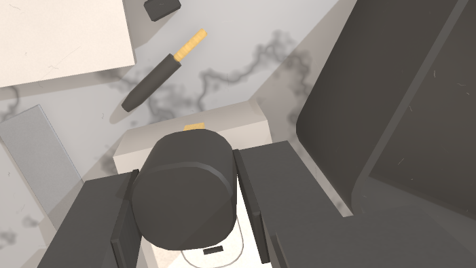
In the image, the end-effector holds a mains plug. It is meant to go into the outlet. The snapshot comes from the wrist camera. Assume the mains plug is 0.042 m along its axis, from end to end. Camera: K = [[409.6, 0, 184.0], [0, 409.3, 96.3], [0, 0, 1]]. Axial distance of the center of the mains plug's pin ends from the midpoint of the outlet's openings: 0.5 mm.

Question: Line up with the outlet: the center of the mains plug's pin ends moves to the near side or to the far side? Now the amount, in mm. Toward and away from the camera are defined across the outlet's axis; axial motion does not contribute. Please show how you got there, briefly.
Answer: Tip at (199, 143), outlet at (208, 234)
Gap along the axis ≈ 0.5 mm
Pushed straight in, it lands at (199, 143)
Its miss has a component of 91.5 px to the near side
Scale that way ≈ 2.7 px/mm
Offset = 91.5 / 2.7 = 33.9 mm
Answer: 33.9 mm to the far side
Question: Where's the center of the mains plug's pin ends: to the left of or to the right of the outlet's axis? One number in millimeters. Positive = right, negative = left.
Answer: -1.9
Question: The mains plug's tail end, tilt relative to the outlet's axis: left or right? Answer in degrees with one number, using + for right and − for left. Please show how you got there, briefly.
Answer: Tip at (199, 143)
30 mm back along its center line: (188, 185)
If it were straight, that would be at (200, 183)
The difference has a component of 12.0 px left
At about 3.86 px/mm, that's 12.0 / 3.86 = 3.1 mm
Its tail end leans asin(3.1 / 30) = 6° that way, so its tip points right
Answer: -6
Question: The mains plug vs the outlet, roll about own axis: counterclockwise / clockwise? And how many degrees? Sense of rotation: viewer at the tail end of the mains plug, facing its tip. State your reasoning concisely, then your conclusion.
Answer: Across its tip, its midline runs from (189, 145) to (208, 142)
Matched to the outlet, that would run from (189, 145) to (208, 141)
So it's rolled about 2° clockwise
Answer: 2° clockwise
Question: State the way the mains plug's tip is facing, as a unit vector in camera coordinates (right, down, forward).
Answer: [0.13, -0.25, 0.96]
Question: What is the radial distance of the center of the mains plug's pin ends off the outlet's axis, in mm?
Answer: 33.9
